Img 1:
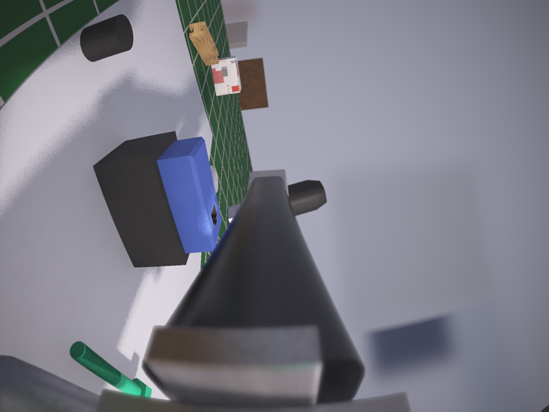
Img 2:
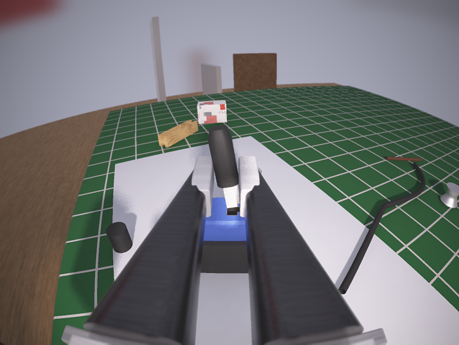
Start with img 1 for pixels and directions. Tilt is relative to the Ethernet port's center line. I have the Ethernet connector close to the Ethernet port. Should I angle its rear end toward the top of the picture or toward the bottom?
Bottom

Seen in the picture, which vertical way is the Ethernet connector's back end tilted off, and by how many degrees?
Up, 10°

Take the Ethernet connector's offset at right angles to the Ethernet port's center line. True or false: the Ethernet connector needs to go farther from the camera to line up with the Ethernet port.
True

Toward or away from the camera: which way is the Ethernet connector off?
Toward the camera

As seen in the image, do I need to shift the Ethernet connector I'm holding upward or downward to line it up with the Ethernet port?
upward
